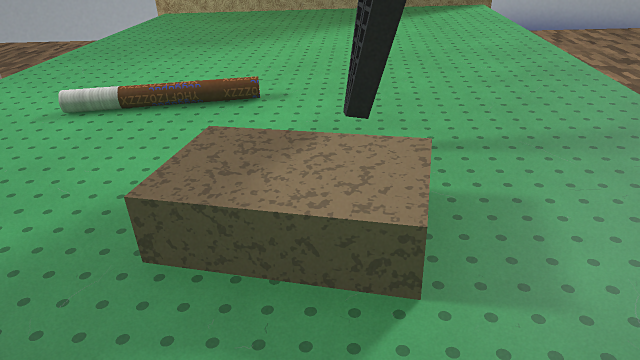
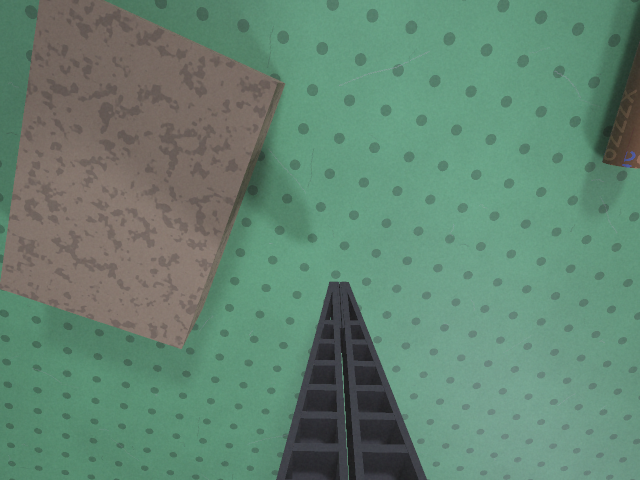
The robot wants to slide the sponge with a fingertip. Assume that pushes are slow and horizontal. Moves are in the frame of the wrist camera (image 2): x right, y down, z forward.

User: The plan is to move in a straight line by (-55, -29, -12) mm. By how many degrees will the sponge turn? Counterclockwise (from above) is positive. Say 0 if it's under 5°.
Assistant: 0

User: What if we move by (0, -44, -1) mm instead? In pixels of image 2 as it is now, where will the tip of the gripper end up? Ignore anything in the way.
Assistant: (338, 181)
